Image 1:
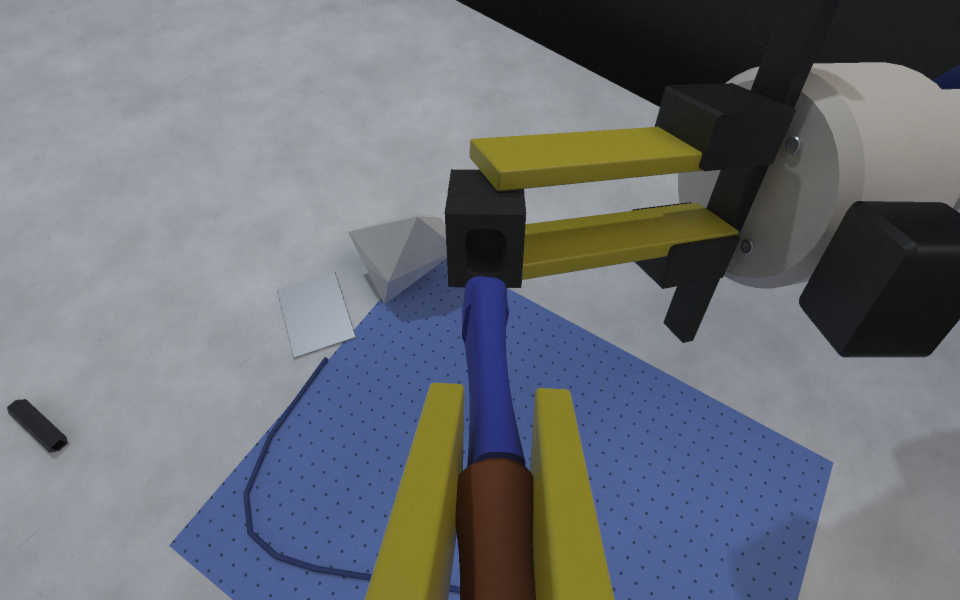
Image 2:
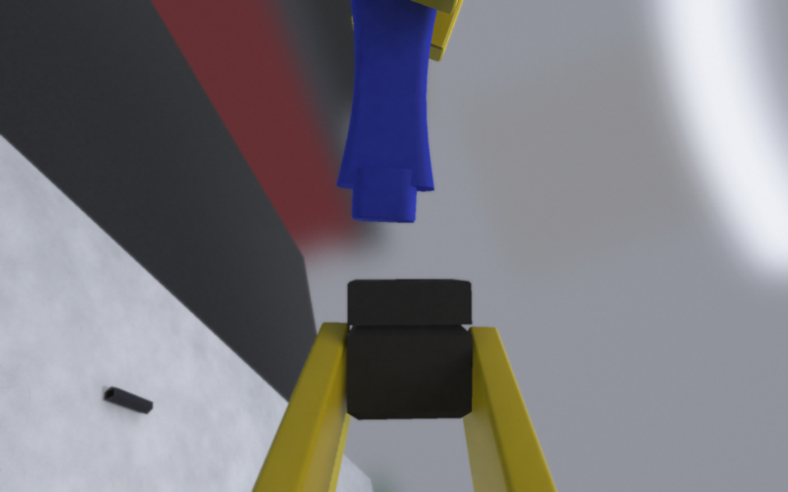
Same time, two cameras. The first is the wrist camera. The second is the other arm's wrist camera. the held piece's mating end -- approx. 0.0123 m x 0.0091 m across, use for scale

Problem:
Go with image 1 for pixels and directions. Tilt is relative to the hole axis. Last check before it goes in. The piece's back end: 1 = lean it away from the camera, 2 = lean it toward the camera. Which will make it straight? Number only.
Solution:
1
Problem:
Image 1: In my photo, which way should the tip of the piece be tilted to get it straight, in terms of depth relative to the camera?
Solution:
Toward the camera
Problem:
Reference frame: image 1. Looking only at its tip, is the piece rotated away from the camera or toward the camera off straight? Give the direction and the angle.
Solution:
Away from the camera, 3°
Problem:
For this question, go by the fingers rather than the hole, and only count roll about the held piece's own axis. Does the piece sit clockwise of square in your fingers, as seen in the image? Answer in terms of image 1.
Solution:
Yes
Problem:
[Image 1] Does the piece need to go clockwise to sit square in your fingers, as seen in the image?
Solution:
No
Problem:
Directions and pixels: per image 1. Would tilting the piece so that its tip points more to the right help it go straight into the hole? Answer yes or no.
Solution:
yes
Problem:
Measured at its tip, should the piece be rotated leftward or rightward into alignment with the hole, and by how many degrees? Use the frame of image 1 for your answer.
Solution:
Rightward, 3°
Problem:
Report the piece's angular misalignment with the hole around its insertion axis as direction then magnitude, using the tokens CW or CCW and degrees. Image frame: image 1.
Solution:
CW 8
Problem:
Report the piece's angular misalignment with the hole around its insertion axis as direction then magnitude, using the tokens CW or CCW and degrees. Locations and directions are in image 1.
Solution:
CW 8
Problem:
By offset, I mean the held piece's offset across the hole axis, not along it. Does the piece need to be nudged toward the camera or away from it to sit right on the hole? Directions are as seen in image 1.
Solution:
Toward it
